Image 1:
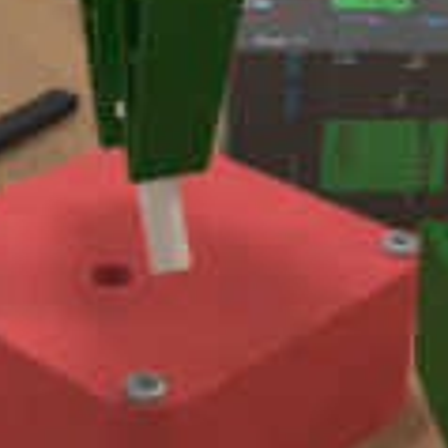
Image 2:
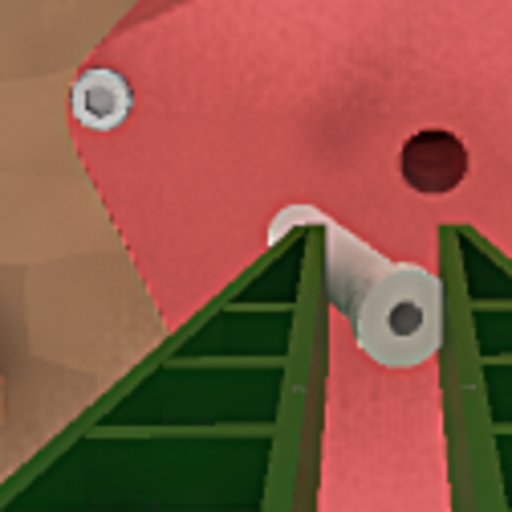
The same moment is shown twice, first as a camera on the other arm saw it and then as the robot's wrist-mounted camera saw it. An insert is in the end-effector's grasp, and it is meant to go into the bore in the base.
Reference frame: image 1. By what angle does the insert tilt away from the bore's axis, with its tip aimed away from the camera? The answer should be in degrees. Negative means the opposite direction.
-20

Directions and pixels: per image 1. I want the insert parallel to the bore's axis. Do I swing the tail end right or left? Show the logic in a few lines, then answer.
Tip at [171, 267]
10 mm back along its center line: [160, 207]
If it were straight, that would be at [172, 213]
The difference has a component of 10.9 px left
At about 6.22 px/mm, that's 10.9 / 6.22 = 1.8 mm
Its tail end leans asin(1.8 / 10) = 10° that way, so its tip points right
Answer: right

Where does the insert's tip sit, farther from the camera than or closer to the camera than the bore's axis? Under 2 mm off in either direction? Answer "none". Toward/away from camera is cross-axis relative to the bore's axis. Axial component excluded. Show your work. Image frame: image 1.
Image 1: tip at [171, 267], bore at [110, 274]
Image 2: tip at [298, 235], bore at [434, 163]
Let g be the gap along the axis, d the offset away from image 1's camera, and s the offset to the right in image 1
s ≈ 10.2 mm
In image 1 it looks 1.1 mm out along the axis: 0.86 g + 0.51 d - 0.01 s = 1.1
In image 2 it looks -14.9 mm across the axis (right is positive): 0.87 d - 0.49 s = -14.9
Solving: g = 8.1 mm, d = -11.4 mm
Answer: closer
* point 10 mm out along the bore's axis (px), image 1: [110, 223]
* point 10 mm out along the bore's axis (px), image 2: [437, 190]
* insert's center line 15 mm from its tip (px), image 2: [351, 276]
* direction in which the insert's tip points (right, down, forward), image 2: [-0.38, -0.23, 0.90]
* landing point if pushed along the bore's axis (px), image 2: [302, 211]
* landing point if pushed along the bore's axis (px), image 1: [170, 309]

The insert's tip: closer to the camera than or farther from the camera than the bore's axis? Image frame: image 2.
farther

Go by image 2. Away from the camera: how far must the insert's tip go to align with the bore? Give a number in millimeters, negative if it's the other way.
-5.7

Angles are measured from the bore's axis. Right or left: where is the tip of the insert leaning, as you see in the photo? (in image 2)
left
